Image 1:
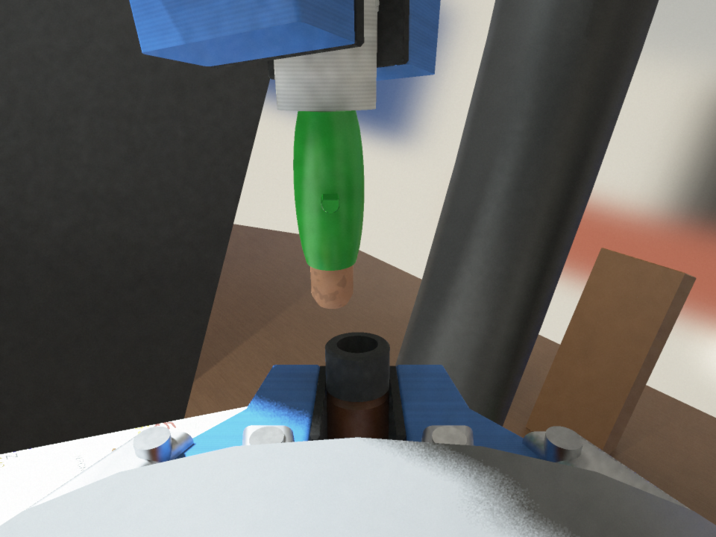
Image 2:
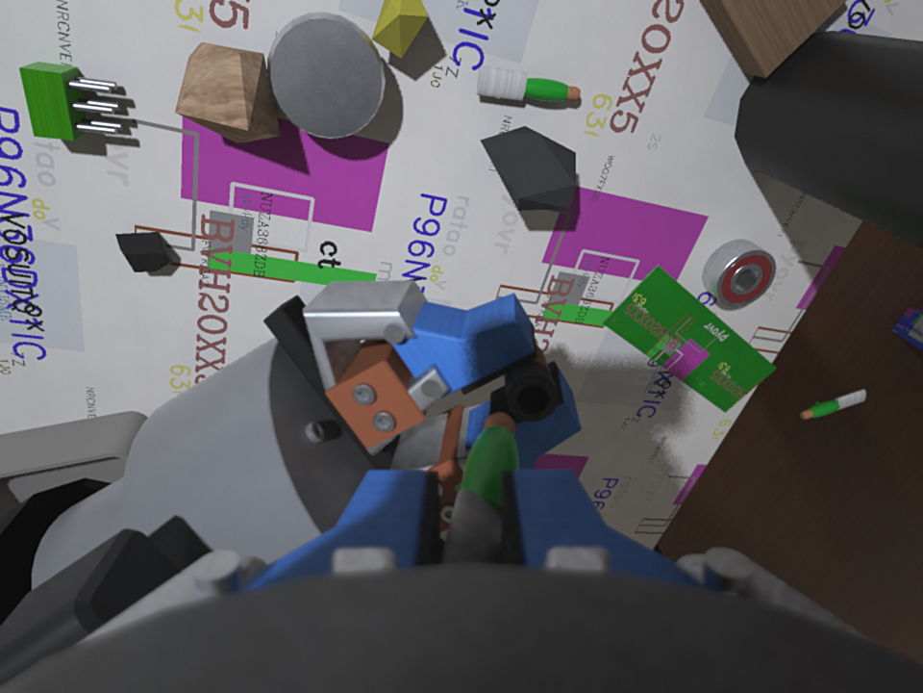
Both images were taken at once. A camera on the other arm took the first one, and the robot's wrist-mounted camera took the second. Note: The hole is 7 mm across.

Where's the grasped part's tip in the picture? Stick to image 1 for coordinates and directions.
(332, 301)

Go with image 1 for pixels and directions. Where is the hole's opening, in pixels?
(357, 343)

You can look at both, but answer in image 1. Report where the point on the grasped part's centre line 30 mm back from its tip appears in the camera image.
(326, 82)

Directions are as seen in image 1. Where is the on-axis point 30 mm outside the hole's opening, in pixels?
(356, 161)

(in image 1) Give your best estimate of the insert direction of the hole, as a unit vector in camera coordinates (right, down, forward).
[0.01, 0.97, 0.25]

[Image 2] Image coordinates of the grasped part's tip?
(500, 422)

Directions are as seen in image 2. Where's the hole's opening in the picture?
(533, 399)

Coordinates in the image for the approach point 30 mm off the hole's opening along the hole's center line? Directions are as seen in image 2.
(552, 477)

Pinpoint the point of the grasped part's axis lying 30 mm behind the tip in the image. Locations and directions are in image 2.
(480, 529)

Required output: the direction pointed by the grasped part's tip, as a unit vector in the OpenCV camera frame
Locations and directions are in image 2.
[0.16, -0.43, 0.89]

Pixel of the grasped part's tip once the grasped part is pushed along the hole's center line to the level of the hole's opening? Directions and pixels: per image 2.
(498, 401)

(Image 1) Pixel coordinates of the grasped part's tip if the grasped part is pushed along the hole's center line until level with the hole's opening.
(334, 361)

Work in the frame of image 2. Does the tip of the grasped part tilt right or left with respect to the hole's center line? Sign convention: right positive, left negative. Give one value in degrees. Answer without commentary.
10

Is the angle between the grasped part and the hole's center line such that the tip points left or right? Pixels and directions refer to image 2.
right

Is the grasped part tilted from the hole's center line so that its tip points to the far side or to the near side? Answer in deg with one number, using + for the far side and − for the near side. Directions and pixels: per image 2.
-4

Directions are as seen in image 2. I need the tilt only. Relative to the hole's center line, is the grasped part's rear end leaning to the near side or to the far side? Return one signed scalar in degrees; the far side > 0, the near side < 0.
4
